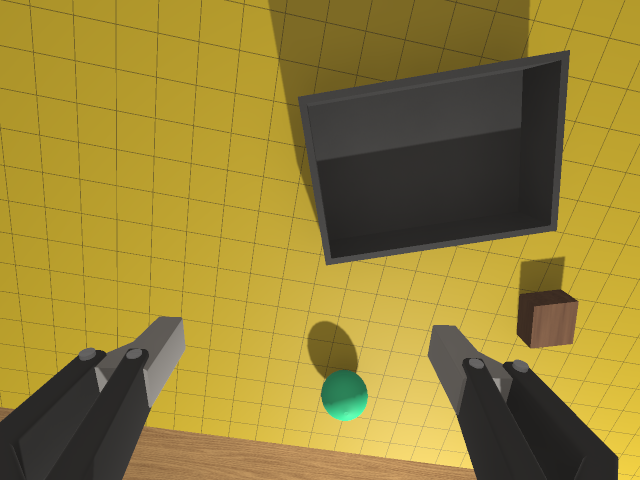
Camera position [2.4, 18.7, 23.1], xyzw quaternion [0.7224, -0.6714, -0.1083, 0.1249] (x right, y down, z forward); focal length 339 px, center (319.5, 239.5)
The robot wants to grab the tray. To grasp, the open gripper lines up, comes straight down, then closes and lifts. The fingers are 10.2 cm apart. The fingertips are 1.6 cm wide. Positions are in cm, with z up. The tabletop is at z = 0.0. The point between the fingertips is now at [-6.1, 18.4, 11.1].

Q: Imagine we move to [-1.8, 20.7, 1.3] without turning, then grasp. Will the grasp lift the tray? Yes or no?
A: Yes

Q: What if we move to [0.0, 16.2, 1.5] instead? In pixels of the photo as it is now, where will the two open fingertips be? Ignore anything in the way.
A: [271, 162] and [433, 169]

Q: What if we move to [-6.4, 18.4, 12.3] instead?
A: [172, 360] and [438, 367]

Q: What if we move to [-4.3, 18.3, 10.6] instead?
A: [188, 290] and [437, 298]

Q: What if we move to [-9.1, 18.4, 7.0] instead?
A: [214, 336] and [397, 341]

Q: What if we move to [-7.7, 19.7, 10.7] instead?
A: [160, 359] and [393, 366]

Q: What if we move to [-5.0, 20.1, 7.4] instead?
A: [175, 269] and [377, 276]

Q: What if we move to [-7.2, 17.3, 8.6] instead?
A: [226, 324] and [432, 330]

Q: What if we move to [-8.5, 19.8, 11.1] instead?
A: [155, 380] and [389, 386]
